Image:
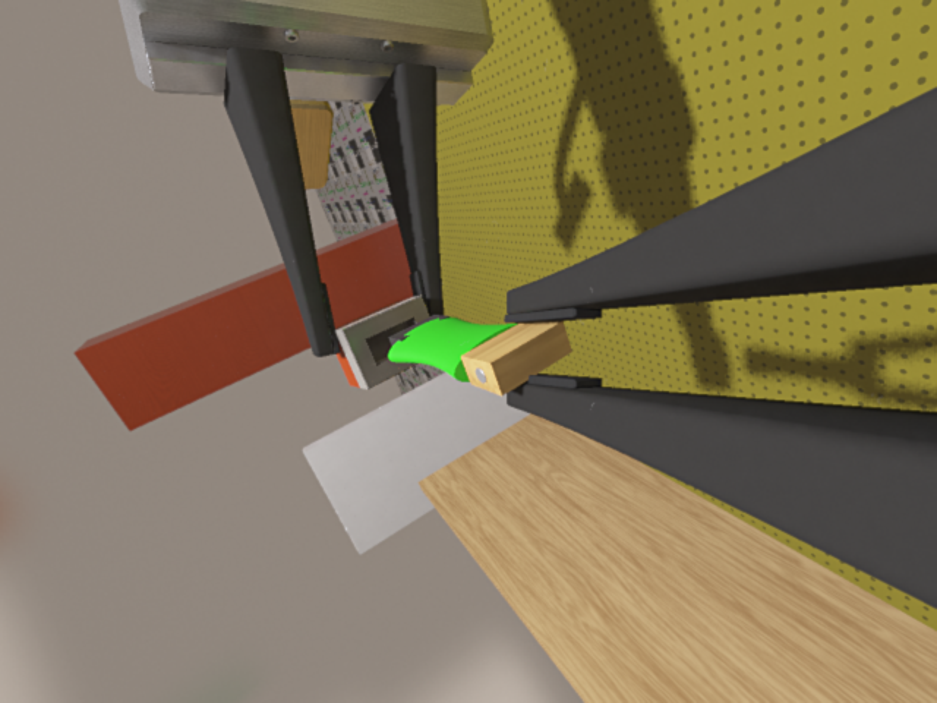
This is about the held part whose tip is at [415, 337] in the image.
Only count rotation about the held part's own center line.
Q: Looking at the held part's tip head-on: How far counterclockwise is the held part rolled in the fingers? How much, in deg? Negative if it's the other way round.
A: -26

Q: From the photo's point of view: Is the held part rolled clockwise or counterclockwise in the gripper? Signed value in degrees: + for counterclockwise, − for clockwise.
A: 26

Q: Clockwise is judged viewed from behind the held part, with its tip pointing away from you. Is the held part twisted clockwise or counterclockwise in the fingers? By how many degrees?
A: Counterclockwise, 26 deg

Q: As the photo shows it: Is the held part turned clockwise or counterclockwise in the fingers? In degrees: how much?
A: Counterclockwise, 26 deg

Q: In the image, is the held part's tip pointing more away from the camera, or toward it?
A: Away
